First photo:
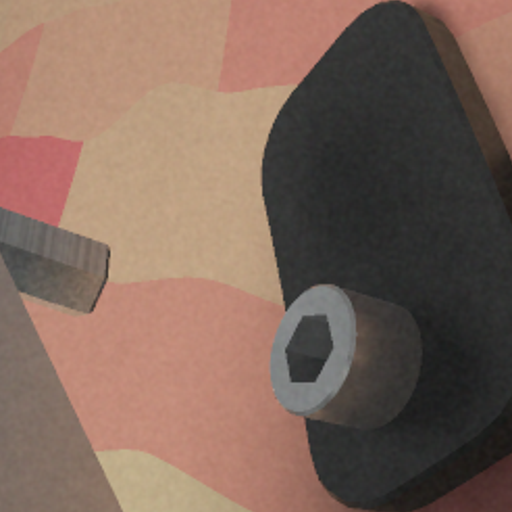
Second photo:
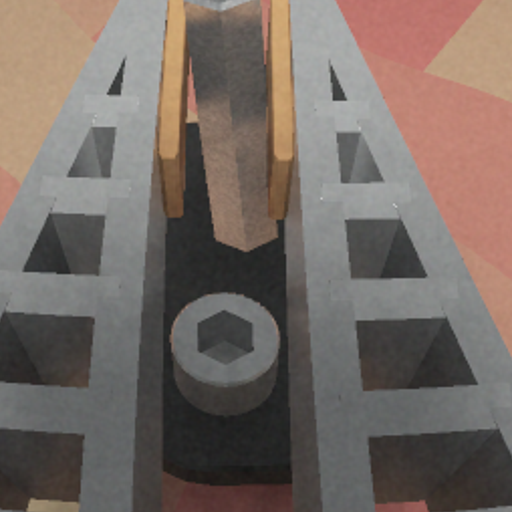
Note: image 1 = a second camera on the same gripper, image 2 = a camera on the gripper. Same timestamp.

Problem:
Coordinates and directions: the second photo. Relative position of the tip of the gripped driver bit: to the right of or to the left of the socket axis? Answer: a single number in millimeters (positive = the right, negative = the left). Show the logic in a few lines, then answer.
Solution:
Leading end at (246, 228), socket at (225, 337)
Gap along the axis ≈ 28.1 mm
Pushed straight in, it lands at (243, 344)
Its miss has a component of 18.7 px to the right
Scale that way ≈ 7.45 px/mm
Offset = 18.7 / 7.45 = 2.5 mm
Answer: 2.5
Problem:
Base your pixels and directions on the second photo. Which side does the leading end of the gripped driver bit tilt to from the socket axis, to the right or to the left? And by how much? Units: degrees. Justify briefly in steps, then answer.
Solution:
Leading end at (246, 228)
20 mm back along its center line: (231, 90)
If it were straight, that would be at (250, 108)
The difference has a component of 19.3 px to the left
At about 10.4 px/mm, that's 19.3 / 10.4 = 1.9 mm
Its tail end leans asin(1.9 / 20) = 5° that way, so its leading end points to the right
Answer: right, 5°
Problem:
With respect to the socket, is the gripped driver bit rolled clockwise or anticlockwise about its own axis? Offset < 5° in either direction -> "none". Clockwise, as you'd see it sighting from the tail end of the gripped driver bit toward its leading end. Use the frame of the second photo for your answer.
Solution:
none
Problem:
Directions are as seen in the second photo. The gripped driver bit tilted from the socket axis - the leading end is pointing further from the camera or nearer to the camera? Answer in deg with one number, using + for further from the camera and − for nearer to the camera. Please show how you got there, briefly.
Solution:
If it were straight, the gripped driver bit would be seen about 35° from end-on
It's seen about 42° from end-on
Its tail end leans 42 - 35 = 7° further from the camera, so its leading end points nearer to the camera
Answer: -7
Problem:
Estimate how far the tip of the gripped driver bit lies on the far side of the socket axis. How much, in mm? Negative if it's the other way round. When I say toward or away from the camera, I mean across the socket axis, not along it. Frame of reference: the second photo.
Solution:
-1.2
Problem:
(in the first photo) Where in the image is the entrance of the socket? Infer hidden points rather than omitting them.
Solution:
(308, 348)
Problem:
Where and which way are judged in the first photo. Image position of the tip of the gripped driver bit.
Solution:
(96, 282)
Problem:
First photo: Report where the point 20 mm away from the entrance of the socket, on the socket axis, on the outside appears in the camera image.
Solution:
(154, 306)
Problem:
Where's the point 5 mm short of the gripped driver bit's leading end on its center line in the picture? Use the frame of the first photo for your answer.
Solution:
(47, 266)
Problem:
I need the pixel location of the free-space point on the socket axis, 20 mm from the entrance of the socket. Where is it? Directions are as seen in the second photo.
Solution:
(224, 258)
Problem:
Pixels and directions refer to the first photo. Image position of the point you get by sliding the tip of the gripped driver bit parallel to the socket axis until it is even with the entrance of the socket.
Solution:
(324, 346)
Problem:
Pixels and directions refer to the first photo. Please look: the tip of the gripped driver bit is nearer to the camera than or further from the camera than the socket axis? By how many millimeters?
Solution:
nearer, 2.7 mm
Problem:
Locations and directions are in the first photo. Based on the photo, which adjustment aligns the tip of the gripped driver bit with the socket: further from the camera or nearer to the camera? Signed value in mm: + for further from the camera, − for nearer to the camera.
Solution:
2.7
